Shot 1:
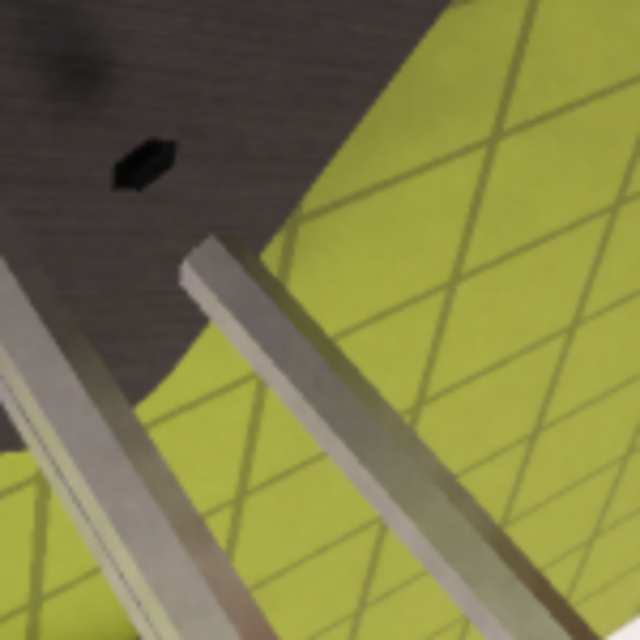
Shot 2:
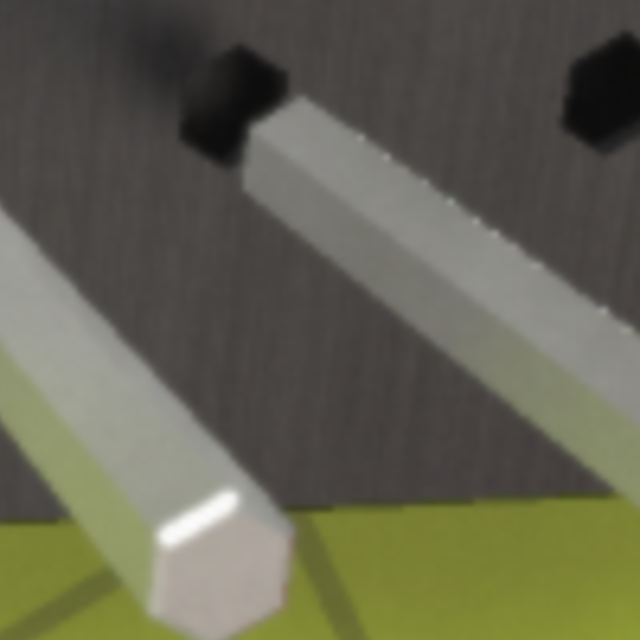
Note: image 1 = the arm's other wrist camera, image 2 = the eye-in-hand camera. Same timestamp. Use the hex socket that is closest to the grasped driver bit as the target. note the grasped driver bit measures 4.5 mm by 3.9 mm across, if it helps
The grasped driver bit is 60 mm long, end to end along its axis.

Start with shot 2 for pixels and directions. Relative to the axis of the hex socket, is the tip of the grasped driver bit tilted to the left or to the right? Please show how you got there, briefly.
Tip at (290, 154)
30 mm back along its center line: (631, 412)
If it were straight, that would be at (572, 375)
The difference has a component of 68.0 px to the right
At about 29.63 px/mm, that's 68.0 / 29.63 = 2.3 mm
Its back end leans asin(2.3 / 30) = 4° that way, so its tip points to the left
Final answer: left
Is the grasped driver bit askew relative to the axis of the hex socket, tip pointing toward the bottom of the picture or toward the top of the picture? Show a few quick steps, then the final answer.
Tip at (290, 154)
30 mm back along its center line: (631, 412)
If it were straight, that would be at (572, 375)
The difference has a component of 41.6 px toward the bottom of the picture
At about 31.53 px/mm, that's 41.6 / 31.53 = 1.3 mm
Its back end leans asin(1.3 / 30) = 2° that way, so its tip points toward the top of the picture
Final answer: up
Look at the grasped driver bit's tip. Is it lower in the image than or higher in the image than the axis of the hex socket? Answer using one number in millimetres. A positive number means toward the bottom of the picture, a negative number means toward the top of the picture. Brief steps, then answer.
Tip at (290, 154), hex socket at (233, 107)
Gap along the axis ≈ 8.2 mm
Pushed straight in, it lands at (230, 107)
Its miss has a component of 0.1 px toward the top of the picture
Scale that way ≈ 25.45 px/mm
Offset = 0.1 / 25.45 = 0.0 mm
Final answer: 0.0
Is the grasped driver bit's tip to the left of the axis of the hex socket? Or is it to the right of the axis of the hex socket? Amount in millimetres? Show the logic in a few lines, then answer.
Tip at (290, 154), hex socket at (233, 107)
Gap along the axis ≈ 8.2 mm
Pushed straight in, it lands at (230, 107)
Its miss has a component of 2.7 px to the left
Scale that way ≈ 23.27 px/mm
Offset = 2.7 / 23.27 = 0.1 mm
Final answer: left, 0.1 mm
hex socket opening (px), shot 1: (144, 165)
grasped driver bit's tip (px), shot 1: (206, 255)
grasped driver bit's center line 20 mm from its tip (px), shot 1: (402, 478)
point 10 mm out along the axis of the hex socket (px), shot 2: (307, 165)
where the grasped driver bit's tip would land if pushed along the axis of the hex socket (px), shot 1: (143, 166)
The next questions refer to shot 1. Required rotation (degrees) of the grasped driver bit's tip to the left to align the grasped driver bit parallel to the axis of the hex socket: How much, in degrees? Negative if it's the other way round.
-5
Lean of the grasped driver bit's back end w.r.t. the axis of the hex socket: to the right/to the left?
right
